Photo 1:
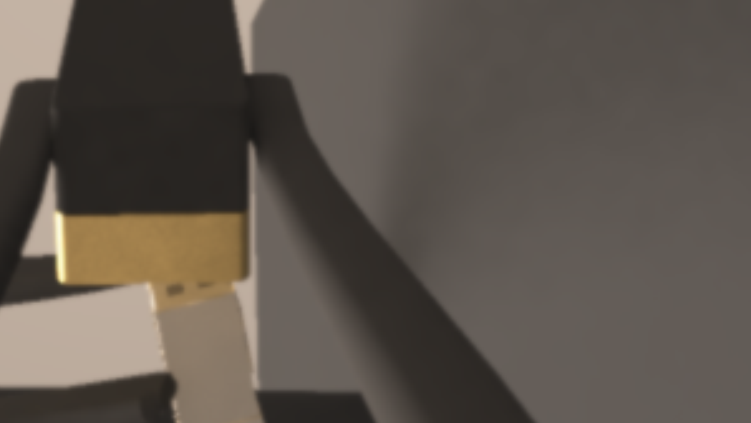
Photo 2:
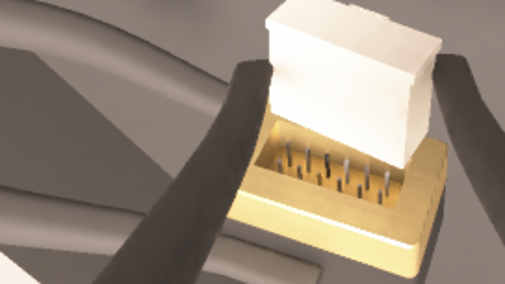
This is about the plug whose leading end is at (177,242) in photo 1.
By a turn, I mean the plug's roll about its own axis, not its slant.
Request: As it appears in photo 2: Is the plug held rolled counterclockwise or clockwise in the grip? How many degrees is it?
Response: Clockwise, 30°
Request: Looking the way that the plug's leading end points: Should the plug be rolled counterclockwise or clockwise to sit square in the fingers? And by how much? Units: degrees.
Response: Counterclockwise, 30°
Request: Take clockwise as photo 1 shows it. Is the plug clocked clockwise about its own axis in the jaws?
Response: No
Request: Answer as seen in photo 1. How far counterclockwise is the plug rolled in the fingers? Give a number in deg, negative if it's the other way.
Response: 30
